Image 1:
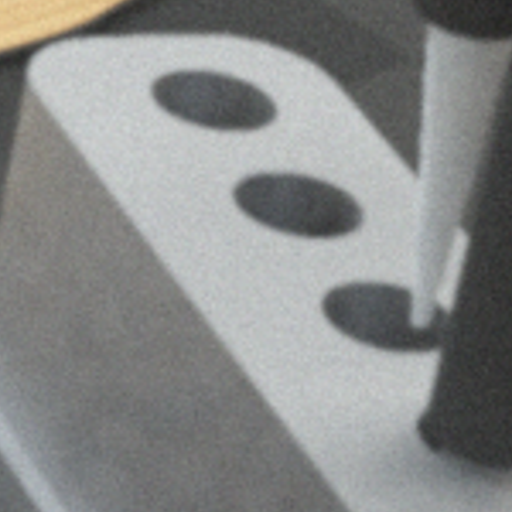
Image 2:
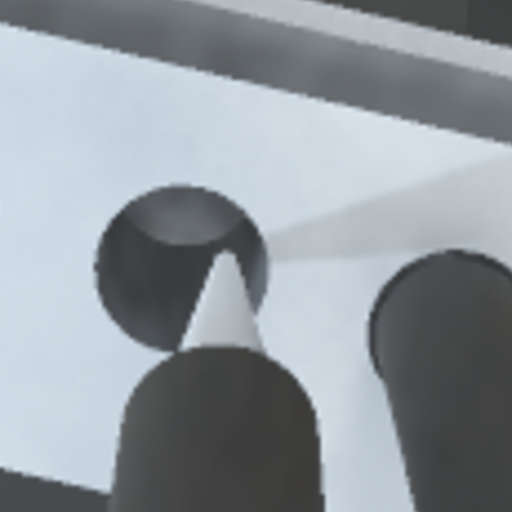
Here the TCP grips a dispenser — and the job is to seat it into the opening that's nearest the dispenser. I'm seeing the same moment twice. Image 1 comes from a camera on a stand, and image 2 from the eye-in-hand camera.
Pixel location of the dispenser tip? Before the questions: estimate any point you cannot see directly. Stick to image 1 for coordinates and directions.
[420, 323]
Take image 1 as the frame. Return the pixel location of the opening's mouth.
[389, 317]
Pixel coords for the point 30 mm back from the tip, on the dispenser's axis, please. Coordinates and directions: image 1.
[464, 71]
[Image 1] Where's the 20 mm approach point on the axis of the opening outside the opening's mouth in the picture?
[428, 151]
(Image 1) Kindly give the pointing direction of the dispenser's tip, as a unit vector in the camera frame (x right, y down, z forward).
[-0.15, 0.88, 0.44]
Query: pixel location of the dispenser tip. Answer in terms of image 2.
[225, 262]
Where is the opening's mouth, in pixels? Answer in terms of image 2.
[181, 270]
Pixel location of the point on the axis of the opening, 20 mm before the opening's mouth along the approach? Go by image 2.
[179, 340]
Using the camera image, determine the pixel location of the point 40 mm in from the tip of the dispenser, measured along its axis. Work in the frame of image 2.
[219, 452]
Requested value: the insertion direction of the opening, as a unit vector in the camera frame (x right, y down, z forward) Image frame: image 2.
[0.00, -0.21, 0.98]
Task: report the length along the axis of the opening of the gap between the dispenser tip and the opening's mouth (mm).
1.1 mm
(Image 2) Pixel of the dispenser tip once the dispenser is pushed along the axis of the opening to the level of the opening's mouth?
[225, 259]
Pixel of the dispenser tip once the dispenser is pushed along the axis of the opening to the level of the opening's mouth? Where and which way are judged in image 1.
[418, 332]
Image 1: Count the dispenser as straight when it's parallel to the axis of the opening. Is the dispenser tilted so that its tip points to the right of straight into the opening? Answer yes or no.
yes
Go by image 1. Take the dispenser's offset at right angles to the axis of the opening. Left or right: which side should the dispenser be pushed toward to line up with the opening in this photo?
left
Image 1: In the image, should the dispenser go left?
Yes
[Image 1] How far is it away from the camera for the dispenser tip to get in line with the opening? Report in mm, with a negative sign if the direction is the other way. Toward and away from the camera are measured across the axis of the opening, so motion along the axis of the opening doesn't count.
1.9
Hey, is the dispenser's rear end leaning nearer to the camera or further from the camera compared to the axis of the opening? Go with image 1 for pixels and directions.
Nearer
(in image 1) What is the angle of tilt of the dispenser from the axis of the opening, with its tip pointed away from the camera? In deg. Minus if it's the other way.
2
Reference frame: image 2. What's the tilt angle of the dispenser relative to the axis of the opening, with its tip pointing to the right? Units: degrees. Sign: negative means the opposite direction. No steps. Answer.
1
